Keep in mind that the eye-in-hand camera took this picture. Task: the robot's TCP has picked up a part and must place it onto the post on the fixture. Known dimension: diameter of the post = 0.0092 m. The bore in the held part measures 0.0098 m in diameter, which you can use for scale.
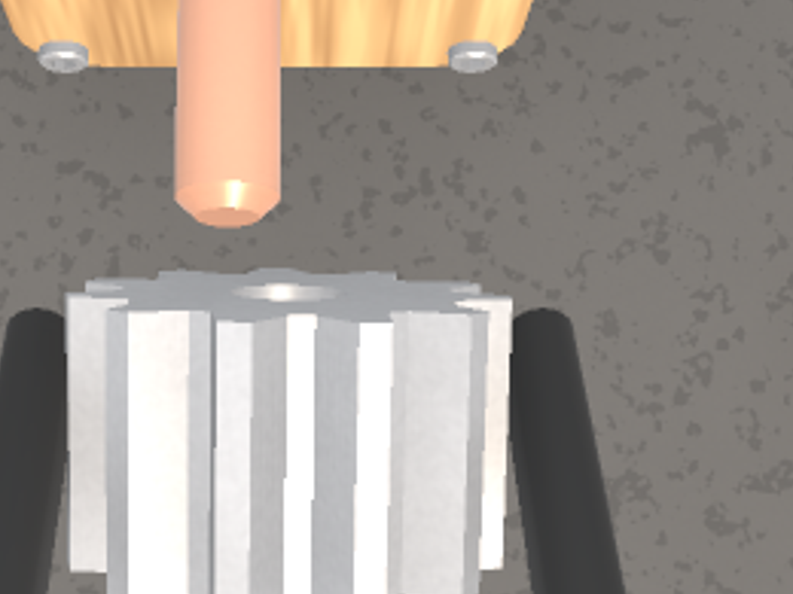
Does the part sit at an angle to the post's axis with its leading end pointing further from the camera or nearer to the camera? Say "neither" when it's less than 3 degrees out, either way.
Nearer
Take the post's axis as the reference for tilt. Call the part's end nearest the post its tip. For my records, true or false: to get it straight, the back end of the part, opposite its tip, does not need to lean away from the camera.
True
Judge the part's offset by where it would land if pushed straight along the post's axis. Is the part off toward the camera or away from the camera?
toward the camera
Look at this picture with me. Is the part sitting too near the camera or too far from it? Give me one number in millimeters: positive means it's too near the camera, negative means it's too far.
+5 mm
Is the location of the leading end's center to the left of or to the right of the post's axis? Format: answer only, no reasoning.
Right
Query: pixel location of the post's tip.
x=227, y=217
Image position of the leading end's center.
x=289, y=292
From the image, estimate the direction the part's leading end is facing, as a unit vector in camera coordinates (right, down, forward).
[0.02, -0.99, -0.16]
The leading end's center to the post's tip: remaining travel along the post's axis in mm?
8 mm
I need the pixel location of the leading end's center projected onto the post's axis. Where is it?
x=226, y=307
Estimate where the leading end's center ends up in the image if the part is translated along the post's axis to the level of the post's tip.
x=289, y=199
